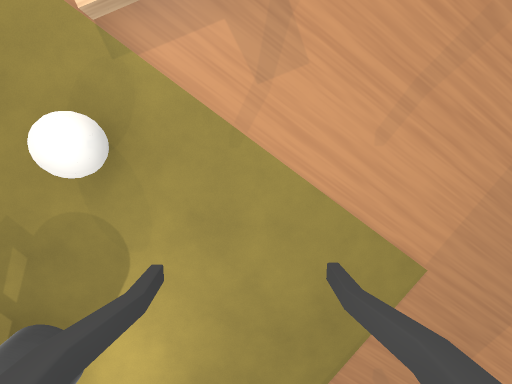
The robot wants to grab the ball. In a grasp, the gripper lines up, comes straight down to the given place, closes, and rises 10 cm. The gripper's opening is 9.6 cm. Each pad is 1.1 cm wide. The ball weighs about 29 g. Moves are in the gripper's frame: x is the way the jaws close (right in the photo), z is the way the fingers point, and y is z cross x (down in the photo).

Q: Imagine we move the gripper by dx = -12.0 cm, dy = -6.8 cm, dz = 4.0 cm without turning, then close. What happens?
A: It's held firmly, and lifts cleanly.

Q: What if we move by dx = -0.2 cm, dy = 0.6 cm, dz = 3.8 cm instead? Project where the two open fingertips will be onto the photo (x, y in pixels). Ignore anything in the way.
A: (177, 255) and (307, 254)

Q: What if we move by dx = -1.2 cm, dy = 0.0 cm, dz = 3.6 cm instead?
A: (162, 249) and (296, 248)
